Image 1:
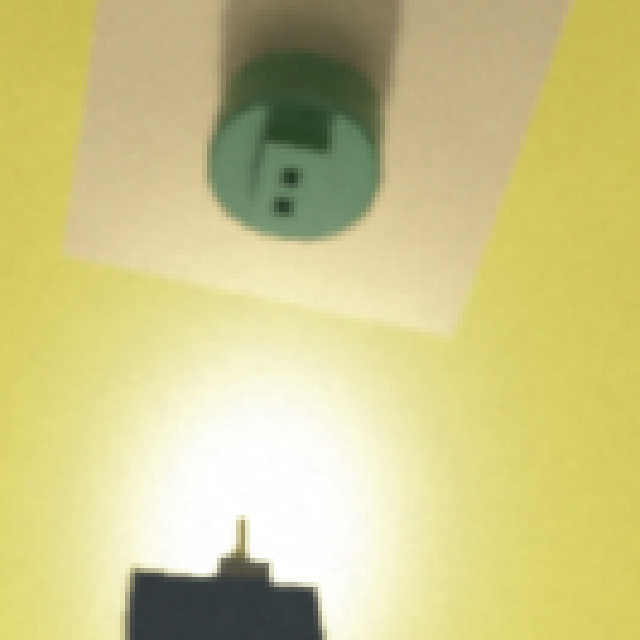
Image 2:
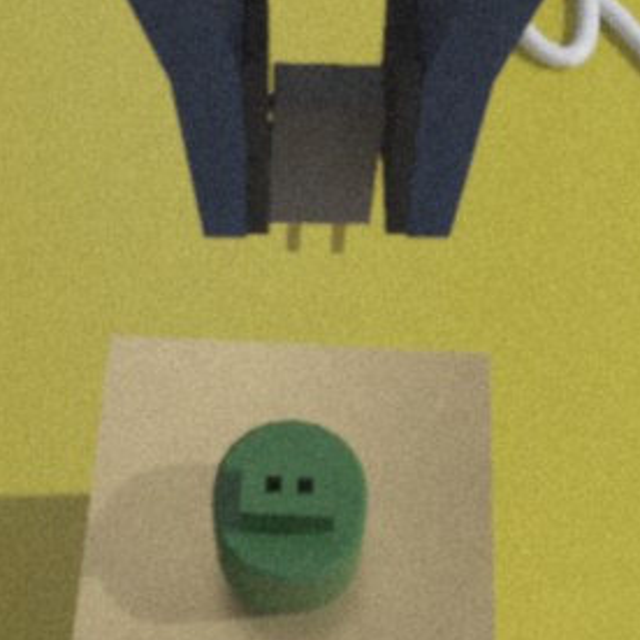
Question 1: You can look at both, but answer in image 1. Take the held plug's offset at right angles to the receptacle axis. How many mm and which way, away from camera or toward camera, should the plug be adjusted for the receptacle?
2.9 mm toward the camera.
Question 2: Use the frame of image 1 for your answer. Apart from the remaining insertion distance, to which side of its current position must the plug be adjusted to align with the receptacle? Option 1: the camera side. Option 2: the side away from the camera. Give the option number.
1
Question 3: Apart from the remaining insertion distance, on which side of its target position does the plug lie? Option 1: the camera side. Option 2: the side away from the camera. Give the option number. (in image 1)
2
